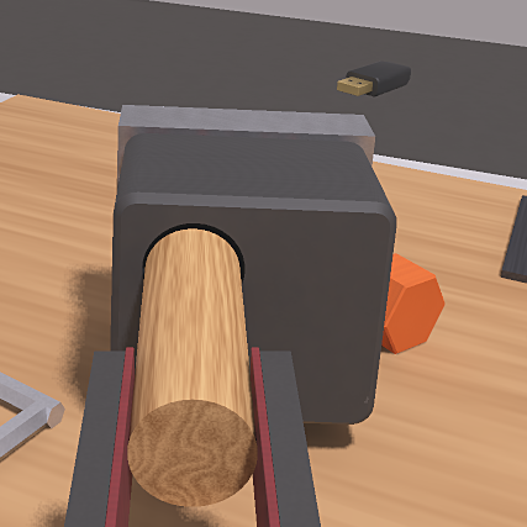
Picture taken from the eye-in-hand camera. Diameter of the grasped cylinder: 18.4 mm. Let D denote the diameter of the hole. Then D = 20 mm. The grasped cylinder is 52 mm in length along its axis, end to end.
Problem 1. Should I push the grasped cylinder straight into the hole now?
Yes. It's lined up and straight, so push it straight in.
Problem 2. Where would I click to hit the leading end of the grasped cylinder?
(192, 271)
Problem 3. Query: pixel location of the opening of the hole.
(193, 269)
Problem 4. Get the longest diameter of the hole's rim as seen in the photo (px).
103
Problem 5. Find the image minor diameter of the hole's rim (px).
91
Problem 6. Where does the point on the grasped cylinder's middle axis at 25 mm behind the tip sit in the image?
(192, 345)
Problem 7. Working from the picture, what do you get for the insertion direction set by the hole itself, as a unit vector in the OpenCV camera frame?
[-0.01, -0.32, 0.95]
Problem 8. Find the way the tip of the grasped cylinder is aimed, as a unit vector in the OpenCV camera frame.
[0.00, -0.33, 0.95]
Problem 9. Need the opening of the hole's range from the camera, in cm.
18.4 cm
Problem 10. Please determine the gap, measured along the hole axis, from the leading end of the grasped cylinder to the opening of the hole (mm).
0.3
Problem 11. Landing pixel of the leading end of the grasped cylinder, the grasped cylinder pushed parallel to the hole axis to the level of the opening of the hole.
(192, 271)
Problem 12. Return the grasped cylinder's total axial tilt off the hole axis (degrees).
0.7
